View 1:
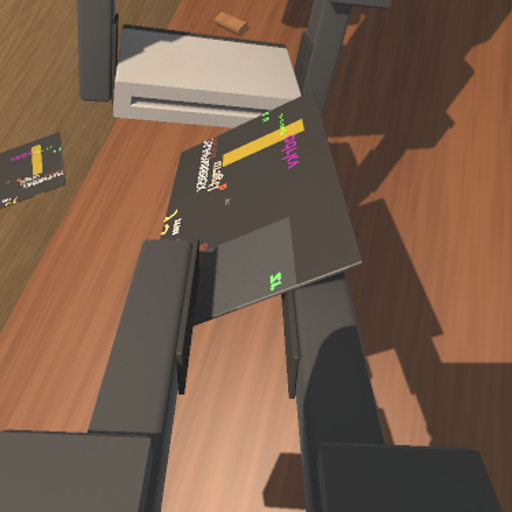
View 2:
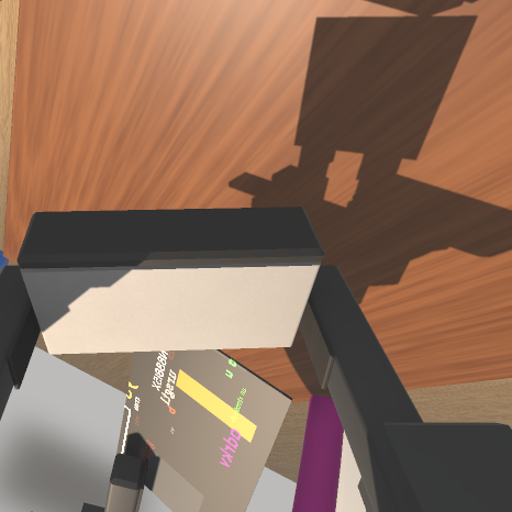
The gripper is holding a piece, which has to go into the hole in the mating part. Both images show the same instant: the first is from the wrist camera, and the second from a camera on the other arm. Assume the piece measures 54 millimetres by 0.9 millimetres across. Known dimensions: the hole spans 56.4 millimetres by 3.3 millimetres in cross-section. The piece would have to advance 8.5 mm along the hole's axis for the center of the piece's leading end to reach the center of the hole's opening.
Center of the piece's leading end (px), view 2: (210, 344)
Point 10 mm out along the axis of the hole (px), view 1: (211, 126)
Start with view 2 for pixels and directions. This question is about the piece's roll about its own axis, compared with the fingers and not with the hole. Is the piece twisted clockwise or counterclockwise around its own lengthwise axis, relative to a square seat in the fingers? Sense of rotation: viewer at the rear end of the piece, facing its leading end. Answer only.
Counterclockwise
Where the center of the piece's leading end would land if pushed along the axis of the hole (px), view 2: (212, 328)
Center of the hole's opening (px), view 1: (209, 108)
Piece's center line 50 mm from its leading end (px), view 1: (243, 205)
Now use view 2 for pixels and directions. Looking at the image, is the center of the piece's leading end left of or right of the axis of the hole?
Right
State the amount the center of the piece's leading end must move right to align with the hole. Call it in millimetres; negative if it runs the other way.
-12.6
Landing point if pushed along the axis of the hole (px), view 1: (242, 108)
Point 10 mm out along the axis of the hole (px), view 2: (170, 342)
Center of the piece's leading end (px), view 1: (245, 123)
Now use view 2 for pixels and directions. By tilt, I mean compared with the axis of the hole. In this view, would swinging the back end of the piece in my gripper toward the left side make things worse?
Yes
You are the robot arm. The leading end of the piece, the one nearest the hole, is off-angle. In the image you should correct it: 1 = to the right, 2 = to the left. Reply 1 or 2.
2
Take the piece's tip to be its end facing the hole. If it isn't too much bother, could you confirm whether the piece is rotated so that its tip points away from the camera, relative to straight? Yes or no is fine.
Yes
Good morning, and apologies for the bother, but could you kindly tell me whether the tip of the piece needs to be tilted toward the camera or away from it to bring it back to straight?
Toward
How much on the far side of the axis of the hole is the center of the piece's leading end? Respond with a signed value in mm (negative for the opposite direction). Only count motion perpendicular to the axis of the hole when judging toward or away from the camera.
-0.2
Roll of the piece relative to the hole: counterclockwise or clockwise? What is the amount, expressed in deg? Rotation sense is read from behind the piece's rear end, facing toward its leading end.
Counterclockwise, 40°
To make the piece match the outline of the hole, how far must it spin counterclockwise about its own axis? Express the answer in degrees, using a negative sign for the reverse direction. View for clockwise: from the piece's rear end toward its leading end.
-40
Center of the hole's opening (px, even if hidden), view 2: (170, 324)
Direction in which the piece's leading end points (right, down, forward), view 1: [0.03, -0.46, 0.89]
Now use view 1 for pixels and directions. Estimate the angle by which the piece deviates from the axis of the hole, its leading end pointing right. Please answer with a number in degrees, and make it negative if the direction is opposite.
6
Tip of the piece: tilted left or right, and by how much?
Right by 6°
